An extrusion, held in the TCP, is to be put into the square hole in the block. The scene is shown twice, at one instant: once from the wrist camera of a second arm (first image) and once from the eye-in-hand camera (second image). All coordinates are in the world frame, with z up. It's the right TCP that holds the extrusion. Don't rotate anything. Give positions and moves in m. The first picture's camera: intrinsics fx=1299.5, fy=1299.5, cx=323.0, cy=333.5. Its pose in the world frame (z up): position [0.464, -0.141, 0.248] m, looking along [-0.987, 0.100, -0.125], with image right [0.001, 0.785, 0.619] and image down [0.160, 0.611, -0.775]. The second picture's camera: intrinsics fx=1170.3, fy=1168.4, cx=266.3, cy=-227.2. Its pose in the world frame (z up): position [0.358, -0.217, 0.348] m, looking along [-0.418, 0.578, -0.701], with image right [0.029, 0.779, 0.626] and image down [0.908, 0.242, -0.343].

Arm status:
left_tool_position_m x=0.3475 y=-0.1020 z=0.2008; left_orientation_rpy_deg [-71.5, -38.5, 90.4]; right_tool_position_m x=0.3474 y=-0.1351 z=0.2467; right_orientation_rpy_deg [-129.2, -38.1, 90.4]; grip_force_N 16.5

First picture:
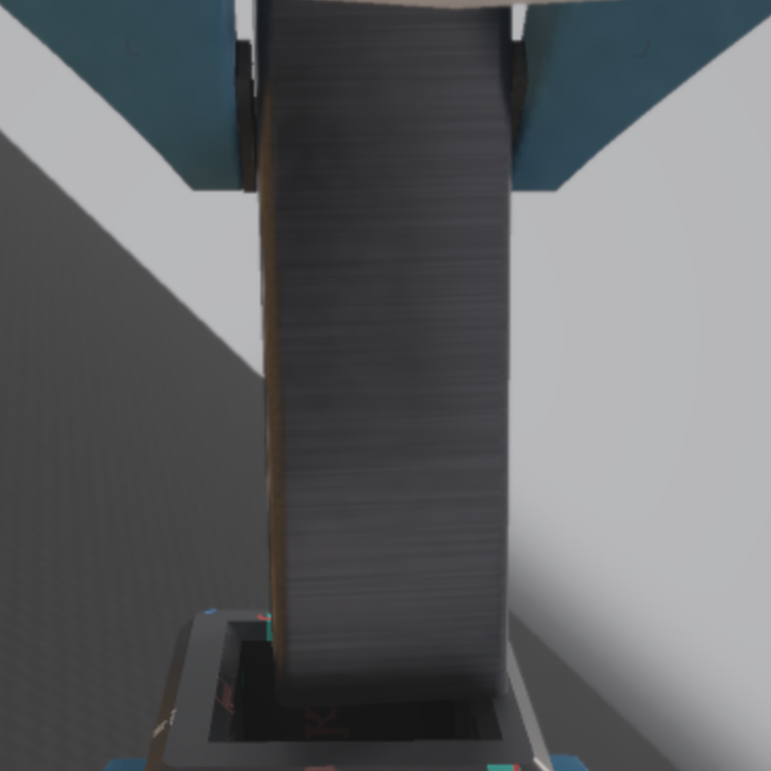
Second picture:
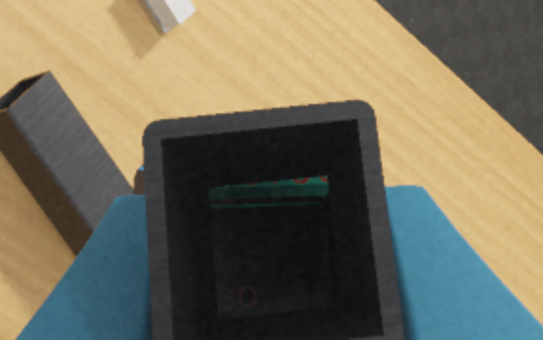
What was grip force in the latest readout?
16.5 N
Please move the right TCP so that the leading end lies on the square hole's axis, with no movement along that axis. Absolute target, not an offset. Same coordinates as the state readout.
x=0.3514 y=-0.1372 z=0.2448
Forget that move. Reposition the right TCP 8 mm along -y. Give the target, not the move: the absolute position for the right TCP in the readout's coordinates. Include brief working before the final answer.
Now at x=0.3474 y=-0.1351 z=0.2467
Move by x=0.0000 y=-0.0080 z=0.0000
x: 0.3474 + 0.0000 = 0.3474
y: -0.1351 - 0.0080 = -0.1431
z: 0.2467 + 0.0000 = 0.2467
So: x=0.3474 y=-0.1431 z=0.2467
